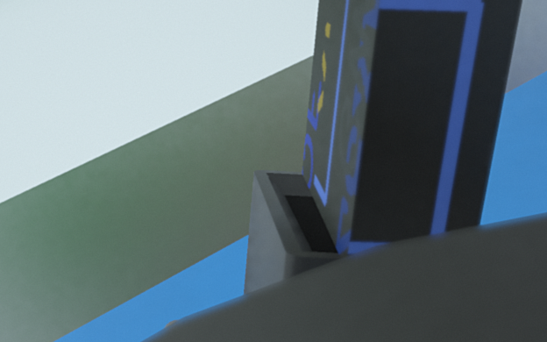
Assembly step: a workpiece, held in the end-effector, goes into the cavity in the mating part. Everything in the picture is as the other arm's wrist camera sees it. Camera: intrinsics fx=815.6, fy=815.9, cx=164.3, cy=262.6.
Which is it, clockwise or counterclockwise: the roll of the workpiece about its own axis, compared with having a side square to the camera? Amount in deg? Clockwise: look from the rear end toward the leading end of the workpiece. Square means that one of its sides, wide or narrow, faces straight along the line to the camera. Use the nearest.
Counterclockwise, 14°
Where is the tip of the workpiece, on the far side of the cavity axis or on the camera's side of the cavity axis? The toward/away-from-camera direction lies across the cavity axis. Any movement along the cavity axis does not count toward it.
Camera's side
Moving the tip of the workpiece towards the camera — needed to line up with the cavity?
No
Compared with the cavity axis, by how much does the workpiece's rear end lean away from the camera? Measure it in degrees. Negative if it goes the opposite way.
-5
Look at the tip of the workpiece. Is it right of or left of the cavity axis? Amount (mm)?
Right, 1.8 mm
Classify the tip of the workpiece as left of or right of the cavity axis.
Right
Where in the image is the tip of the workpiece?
(372, 216)
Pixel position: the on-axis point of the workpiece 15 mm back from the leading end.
(396, 40)
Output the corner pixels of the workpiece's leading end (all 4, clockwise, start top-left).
(301, 174), (391, 177), (470, 275), (345, 270)
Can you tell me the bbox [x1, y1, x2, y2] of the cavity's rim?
[285, 177, 445, 251]
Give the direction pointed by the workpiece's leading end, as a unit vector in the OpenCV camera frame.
[-0.03, 0.92, 0.39]
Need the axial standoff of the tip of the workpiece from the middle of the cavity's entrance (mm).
1.1 mm
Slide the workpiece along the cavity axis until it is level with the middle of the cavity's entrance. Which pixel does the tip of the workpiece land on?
(370, 228)
